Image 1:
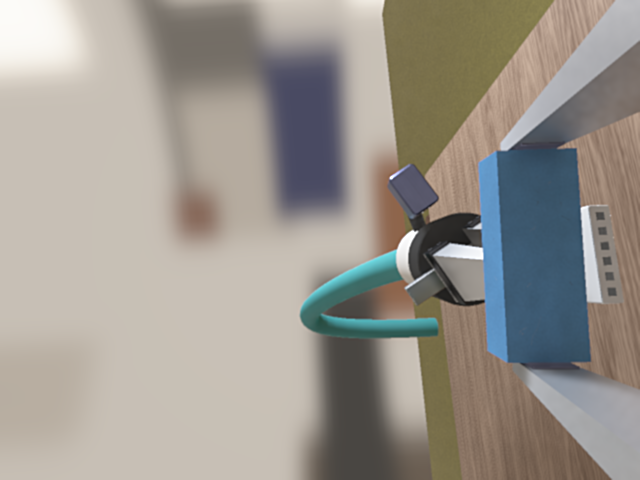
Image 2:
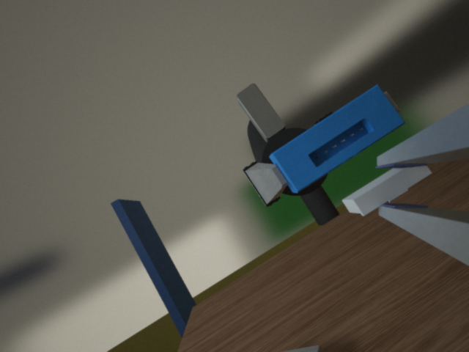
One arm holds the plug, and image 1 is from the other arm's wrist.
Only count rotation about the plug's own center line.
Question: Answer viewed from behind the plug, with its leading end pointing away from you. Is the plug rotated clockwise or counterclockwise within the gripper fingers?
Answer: Counterclockwise
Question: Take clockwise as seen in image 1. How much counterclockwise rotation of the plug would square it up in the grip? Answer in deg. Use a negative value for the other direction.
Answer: 31
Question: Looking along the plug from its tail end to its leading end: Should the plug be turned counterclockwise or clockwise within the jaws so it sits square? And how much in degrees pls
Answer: Clockwise, 31°
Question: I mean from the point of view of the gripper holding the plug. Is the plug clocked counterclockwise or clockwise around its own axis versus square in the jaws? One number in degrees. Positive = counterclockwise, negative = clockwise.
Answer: 31
